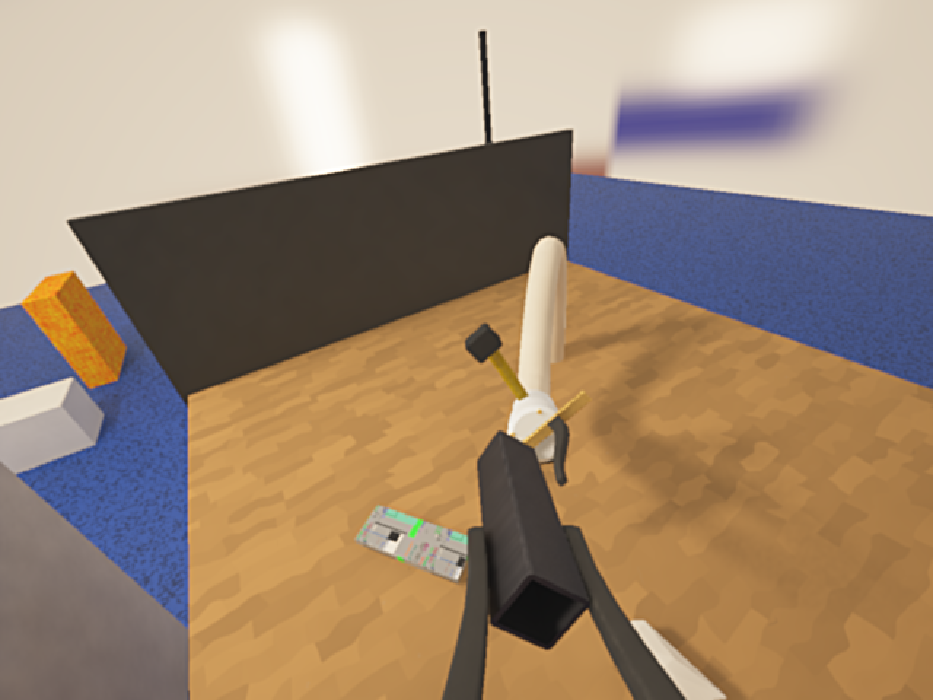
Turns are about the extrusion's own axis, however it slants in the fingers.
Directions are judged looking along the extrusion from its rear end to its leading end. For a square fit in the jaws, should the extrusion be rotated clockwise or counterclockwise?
counterclockwise
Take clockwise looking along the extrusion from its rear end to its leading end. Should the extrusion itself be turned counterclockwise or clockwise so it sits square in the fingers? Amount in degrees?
counterclockwise, 32 degrees
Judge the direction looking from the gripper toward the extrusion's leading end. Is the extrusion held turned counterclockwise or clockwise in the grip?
clockwise
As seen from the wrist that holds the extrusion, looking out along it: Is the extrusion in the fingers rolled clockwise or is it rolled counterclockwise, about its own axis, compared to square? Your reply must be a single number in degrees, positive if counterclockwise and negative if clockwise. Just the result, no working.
-32
